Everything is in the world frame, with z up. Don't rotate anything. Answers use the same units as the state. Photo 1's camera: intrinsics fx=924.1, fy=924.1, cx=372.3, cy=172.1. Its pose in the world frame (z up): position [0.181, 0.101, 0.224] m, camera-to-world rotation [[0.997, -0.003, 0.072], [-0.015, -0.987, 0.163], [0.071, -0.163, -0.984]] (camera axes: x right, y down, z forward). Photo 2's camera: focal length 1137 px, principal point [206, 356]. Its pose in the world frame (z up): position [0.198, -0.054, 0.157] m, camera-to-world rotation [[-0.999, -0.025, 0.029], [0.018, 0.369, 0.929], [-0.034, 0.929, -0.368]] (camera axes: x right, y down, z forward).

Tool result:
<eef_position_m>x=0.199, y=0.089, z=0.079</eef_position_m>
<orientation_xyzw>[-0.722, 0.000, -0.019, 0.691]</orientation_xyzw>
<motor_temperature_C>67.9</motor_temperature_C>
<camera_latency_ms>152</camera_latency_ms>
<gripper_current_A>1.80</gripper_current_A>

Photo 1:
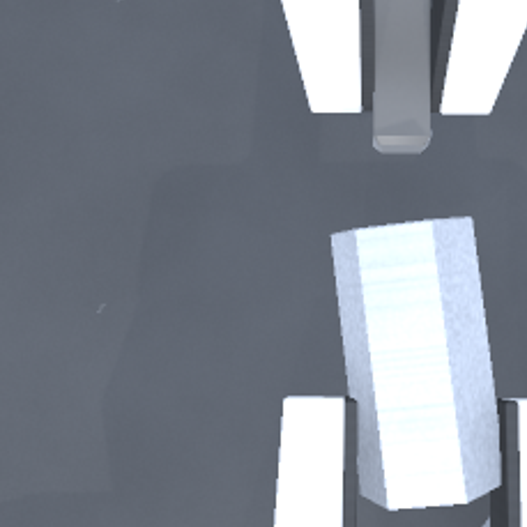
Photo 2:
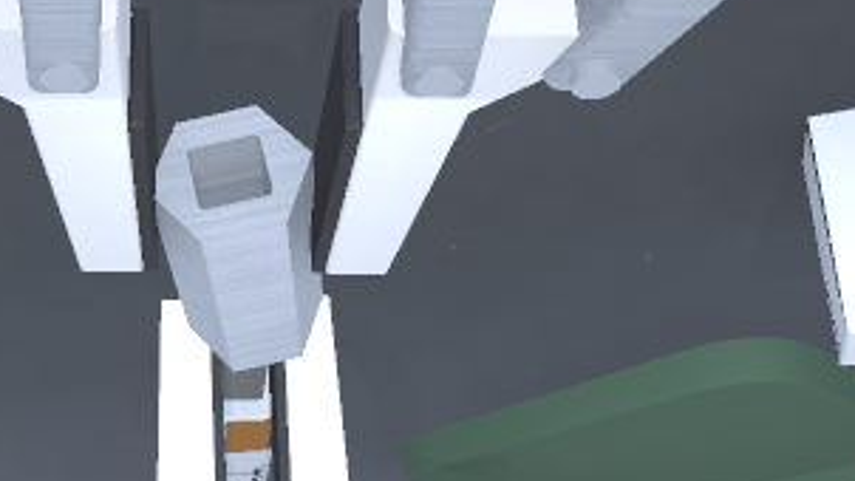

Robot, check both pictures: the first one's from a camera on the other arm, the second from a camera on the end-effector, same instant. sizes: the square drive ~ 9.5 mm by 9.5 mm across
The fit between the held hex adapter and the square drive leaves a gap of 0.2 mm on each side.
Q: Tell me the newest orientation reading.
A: [-0.722, 0.000, -0.019, 0.691]

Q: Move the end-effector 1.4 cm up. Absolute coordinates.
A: x=0.199, y=0.089, z=0.093

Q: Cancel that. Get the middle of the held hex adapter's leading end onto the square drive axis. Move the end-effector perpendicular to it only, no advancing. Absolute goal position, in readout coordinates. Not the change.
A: x=0.200, y=0.089, z=0.069
